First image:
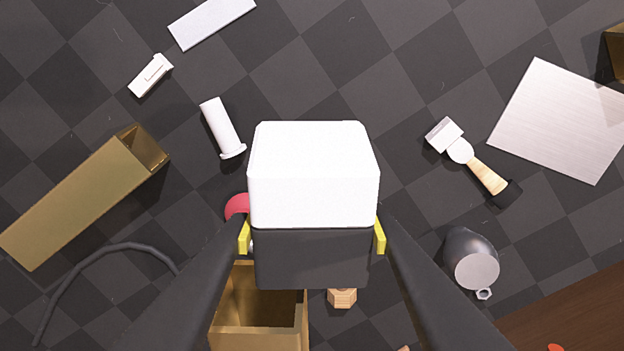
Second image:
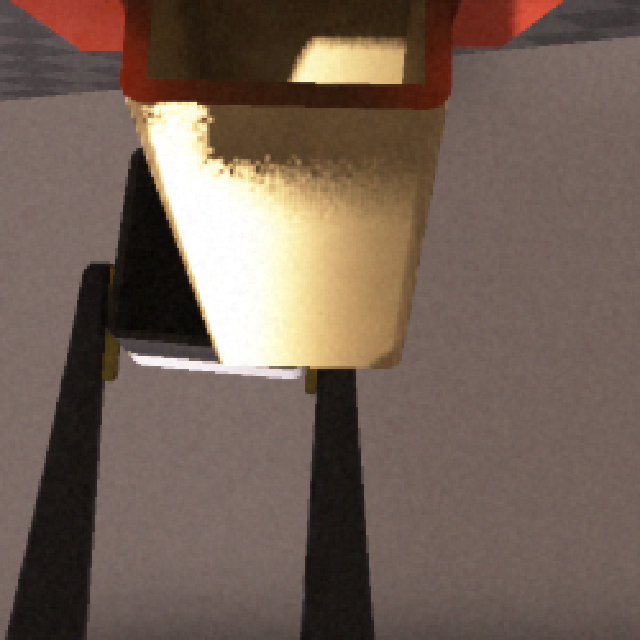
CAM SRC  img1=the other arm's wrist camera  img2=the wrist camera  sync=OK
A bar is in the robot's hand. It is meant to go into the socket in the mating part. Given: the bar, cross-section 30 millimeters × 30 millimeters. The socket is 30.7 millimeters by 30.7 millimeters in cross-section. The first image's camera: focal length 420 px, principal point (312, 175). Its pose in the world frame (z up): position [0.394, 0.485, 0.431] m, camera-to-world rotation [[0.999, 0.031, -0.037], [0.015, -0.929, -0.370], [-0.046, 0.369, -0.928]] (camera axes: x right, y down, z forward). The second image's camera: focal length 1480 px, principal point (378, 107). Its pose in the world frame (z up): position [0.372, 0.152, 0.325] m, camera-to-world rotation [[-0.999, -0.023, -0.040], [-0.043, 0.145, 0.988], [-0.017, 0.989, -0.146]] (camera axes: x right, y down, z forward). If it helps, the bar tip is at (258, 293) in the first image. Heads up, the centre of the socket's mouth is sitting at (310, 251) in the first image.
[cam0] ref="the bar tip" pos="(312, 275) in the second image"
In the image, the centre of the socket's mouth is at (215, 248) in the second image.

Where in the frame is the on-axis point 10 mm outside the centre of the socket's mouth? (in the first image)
(310, 274)

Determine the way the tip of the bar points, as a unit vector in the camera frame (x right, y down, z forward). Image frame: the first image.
[-0.02, -0.82, -0.57]

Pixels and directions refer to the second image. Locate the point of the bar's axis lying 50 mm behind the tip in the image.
(305, 175)

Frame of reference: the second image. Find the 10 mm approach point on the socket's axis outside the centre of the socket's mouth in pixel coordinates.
(212, 237)

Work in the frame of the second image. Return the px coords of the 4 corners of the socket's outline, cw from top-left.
(139, 155), (312, 172), (294, 346), (114, 328)

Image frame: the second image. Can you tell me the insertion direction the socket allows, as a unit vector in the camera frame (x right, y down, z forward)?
[-0.05, 0.29, 0.96]

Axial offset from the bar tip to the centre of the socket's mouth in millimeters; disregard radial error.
13.3 mm

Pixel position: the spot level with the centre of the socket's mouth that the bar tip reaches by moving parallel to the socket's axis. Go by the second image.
(311, 289)

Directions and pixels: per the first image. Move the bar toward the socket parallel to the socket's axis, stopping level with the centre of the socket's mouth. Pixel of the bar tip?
(256, 263)

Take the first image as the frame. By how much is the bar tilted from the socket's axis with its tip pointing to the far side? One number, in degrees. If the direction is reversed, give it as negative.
-5.0

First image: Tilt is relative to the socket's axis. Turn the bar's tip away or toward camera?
away

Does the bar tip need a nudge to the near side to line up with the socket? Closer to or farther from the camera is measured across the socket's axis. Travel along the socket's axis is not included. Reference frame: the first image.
No

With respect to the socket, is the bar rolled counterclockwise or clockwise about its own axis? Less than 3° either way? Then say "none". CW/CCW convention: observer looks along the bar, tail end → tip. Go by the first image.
Counterclockwise

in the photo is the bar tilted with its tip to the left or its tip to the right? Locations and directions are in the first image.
left

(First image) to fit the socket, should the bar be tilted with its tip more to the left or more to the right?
right
